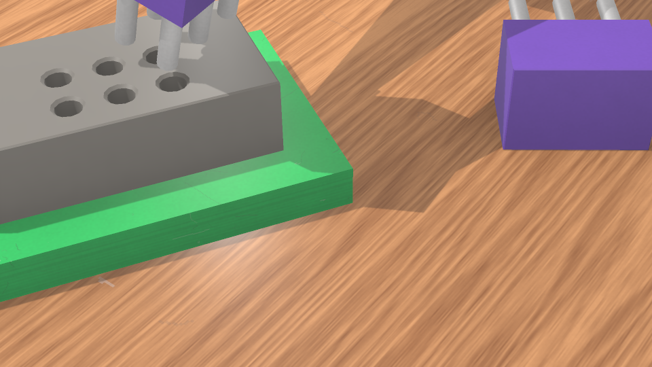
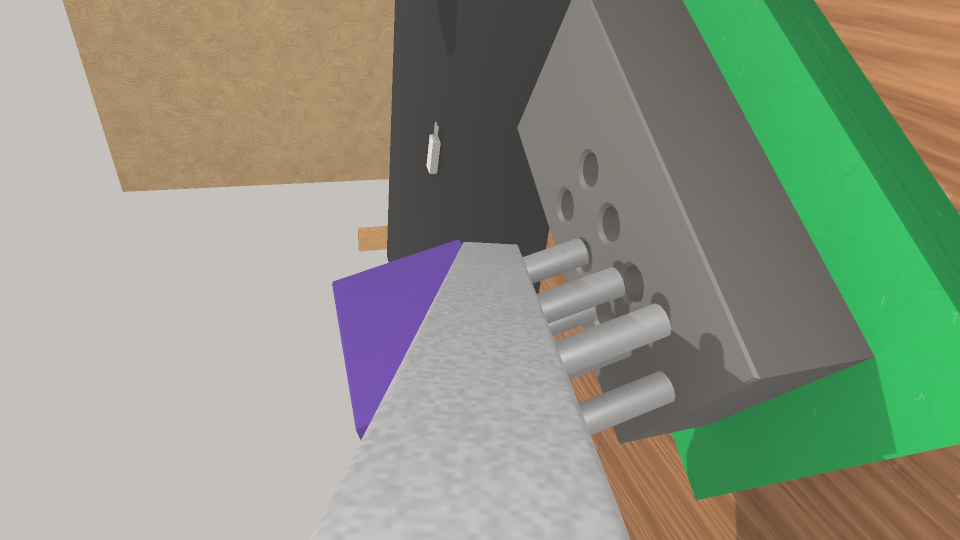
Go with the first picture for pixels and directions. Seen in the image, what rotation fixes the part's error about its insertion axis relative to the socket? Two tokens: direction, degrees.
clockwise 38

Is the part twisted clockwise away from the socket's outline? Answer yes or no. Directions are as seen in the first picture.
No

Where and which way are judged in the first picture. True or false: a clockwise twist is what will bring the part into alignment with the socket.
True

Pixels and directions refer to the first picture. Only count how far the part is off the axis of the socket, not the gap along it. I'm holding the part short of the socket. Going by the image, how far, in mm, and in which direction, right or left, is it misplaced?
16.0 mm, right

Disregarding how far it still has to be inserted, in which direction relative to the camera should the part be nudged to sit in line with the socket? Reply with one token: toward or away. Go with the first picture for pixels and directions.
toward

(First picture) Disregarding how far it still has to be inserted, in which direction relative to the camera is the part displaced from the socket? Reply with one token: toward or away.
away

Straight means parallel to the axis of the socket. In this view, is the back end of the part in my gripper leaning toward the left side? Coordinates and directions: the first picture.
No

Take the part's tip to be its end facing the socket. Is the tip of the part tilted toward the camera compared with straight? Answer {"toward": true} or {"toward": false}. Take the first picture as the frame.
{"toward": false}

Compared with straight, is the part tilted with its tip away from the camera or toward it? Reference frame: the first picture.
It's tilted with its tip away from the camera.
